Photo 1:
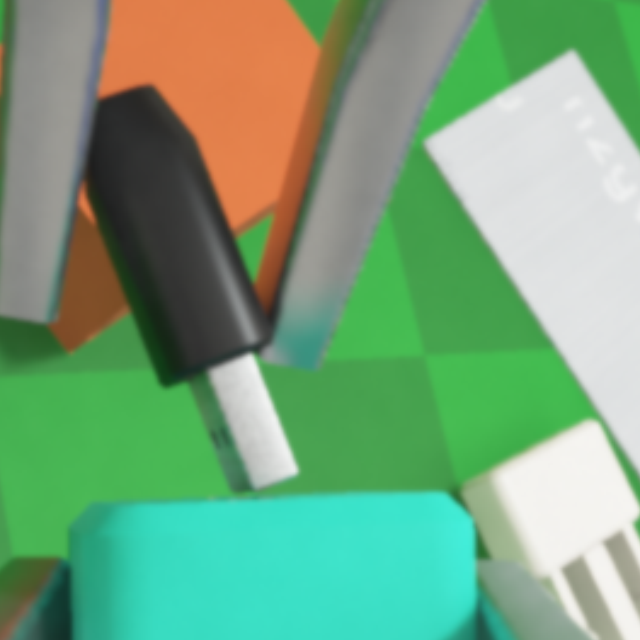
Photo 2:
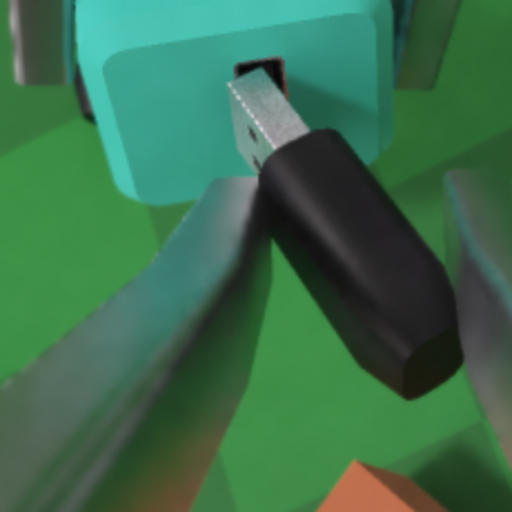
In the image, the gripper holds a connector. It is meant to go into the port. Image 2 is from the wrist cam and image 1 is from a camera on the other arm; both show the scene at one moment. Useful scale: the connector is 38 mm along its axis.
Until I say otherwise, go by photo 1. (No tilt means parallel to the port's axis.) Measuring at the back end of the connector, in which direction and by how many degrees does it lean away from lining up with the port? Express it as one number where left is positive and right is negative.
+20°

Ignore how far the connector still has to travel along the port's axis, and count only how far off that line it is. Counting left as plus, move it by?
1.8 mm

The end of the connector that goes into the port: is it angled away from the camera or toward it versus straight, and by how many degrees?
Away from the camera, 3°

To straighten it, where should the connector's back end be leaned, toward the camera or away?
It should be leaned away from the camera.

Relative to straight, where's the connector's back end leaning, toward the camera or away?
It's leaning toward the camera.
